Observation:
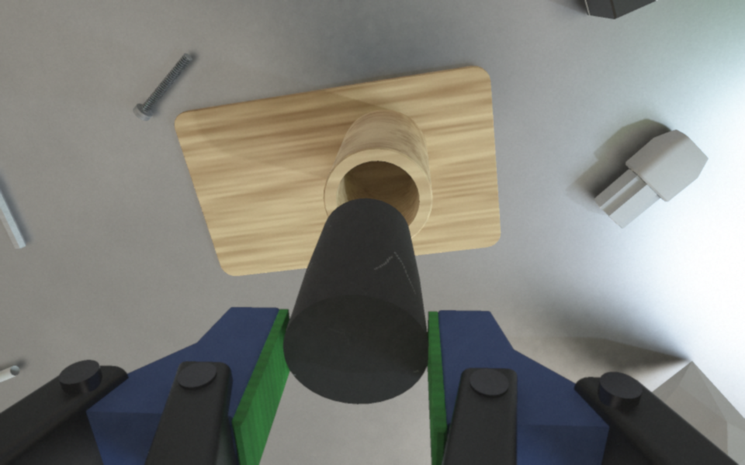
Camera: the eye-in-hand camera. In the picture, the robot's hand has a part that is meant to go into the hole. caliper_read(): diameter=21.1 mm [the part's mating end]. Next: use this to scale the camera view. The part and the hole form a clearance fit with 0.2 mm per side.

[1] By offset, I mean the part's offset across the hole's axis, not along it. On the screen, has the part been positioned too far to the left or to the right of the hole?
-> It has been positioned too far to the left.
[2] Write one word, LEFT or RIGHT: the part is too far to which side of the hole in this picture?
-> LEFT
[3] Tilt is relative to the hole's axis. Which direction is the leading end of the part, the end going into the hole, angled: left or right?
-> left
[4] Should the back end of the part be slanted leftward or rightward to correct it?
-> It should be slanted leftward.
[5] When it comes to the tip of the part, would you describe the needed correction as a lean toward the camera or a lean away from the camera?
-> Away
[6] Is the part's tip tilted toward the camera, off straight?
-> Yes.
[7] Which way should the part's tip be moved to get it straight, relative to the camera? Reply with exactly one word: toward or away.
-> away
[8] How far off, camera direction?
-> 1 mm too close to the camera.
